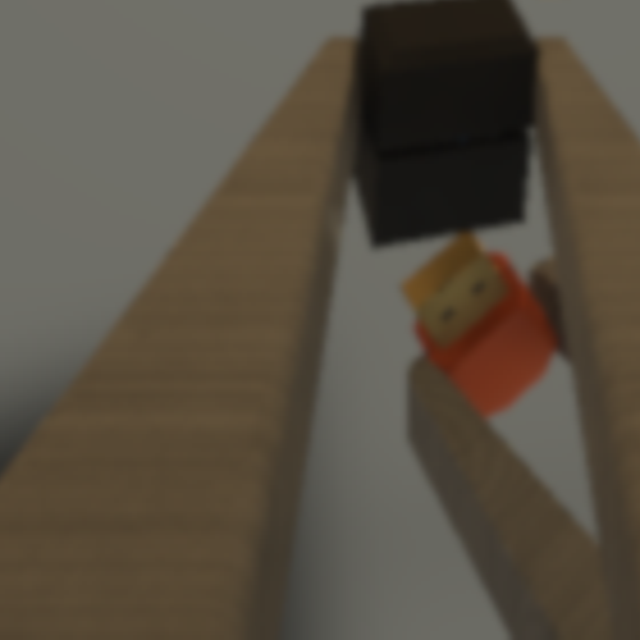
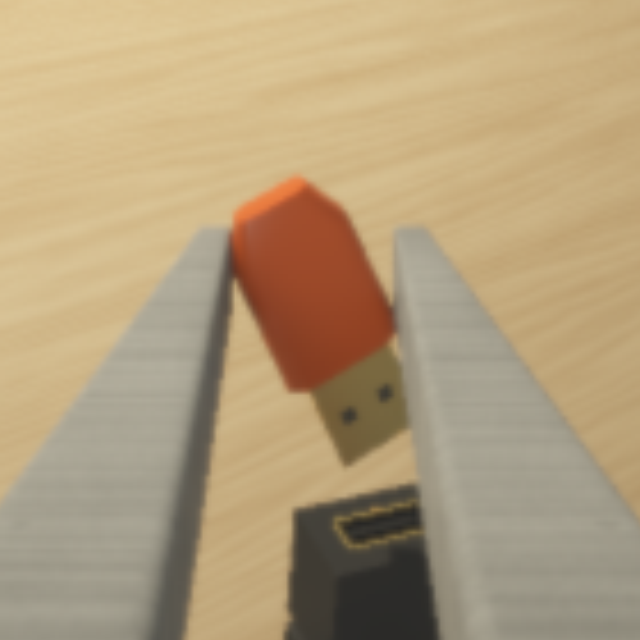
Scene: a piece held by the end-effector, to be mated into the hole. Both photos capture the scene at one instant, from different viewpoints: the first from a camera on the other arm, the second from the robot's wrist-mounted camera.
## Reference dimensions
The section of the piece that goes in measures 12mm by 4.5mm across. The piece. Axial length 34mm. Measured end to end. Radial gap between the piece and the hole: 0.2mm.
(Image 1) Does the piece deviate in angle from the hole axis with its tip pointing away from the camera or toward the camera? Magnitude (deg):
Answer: toward, 21°
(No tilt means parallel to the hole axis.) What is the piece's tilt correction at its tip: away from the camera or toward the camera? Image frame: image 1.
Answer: The tip needs 21° away from the camera.
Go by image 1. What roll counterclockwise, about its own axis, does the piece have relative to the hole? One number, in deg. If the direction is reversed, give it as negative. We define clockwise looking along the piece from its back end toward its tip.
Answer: -13
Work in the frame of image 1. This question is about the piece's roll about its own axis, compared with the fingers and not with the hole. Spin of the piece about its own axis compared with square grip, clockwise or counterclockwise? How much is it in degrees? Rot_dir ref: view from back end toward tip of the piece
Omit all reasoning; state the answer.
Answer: counterclockwise, 12°
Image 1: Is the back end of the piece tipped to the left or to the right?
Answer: right
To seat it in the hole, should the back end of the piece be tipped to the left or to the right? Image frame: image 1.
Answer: left
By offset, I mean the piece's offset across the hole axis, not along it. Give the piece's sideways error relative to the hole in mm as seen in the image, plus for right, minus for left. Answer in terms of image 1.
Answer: +1 mm
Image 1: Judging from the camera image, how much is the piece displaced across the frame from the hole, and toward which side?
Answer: 1 mm toward the right
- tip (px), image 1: (441, 267)
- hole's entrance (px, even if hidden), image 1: (436, 197)
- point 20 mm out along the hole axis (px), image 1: (426, 320)
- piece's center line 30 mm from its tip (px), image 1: (506, 362)
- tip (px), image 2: (381, 435)
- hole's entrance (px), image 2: (385, 524)
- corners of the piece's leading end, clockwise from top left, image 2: (337, 452), (417, 402), (426, 419), (345, 470)
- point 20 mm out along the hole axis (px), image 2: (397, 369)
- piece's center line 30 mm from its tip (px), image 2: (282, 226)
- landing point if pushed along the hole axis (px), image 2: (375, 526)
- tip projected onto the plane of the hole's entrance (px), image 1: (447, 195)
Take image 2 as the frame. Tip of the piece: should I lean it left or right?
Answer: Left.
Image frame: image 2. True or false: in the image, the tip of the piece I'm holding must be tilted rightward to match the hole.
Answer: False
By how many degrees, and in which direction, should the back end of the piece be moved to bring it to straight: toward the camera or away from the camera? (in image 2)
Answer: 4°, away from the camera
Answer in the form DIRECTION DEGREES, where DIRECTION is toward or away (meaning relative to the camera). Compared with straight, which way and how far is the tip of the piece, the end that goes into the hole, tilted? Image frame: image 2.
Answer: away 4
